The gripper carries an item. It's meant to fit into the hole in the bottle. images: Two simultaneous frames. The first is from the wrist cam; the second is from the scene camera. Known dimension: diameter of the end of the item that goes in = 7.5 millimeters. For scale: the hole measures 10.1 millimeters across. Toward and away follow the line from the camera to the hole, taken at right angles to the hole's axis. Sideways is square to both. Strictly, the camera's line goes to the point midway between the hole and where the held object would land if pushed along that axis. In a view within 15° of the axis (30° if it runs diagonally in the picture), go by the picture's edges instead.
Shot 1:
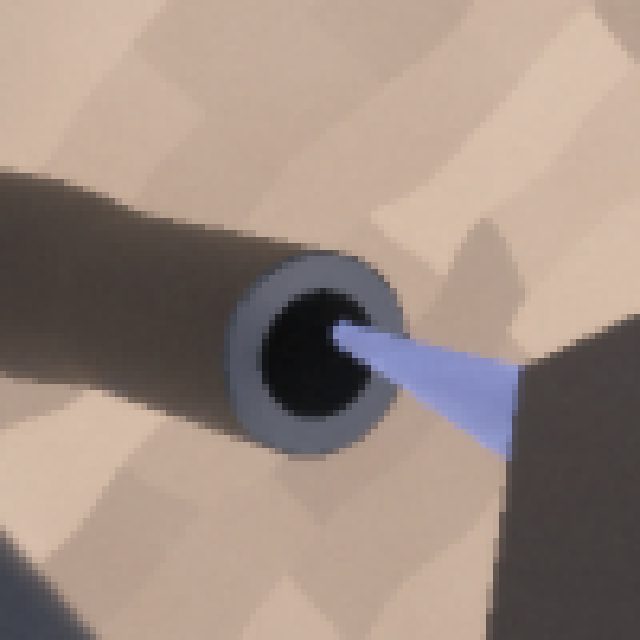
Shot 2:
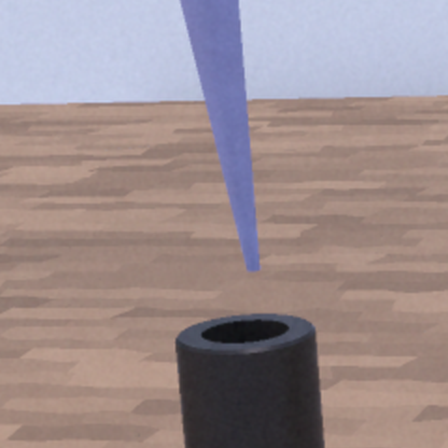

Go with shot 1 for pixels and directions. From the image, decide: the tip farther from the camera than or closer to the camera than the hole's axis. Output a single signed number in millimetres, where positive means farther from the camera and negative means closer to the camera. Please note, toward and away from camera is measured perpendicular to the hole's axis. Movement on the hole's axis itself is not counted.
-1.9

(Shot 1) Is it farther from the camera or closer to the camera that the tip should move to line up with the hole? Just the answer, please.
farther

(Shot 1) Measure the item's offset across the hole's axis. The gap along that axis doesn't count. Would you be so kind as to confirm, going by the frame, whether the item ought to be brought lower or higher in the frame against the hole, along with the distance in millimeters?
Lower, 2.0 mm

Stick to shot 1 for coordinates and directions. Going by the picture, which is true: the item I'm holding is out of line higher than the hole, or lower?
higher

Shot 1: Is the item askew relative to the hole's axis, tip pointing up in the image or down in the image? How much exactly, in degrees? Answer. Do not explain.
4.5 deg up

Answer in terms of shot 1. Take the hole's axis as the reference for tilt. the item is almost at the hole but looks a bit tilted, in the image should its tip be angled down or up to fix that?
its tip should be angled down.
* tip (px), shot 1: (341, 333)
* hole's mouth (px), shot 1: (319, 354)
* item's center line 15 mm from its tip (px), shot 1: (428, 372)
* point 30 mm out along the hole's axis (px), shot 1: (503, 403)
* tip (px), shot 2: (253, 270)
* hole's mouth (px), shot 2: (245, 331)
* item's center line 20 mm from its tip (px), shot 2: (225, 100)
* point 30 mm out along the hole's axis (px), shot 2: (223, 71)
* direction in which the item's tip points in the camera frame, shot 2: [0.15, 0.96, 0.24]
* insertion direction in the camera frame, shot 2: [0.07, 0.97, 0.22]
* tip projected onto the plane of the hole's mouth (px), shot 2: (258, 325)
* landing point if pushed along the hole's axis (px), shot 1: (305, 324)

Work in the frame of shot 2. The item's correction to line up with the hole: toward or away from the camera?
Toward

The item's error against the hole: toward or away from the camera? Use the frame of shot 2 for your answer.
Away
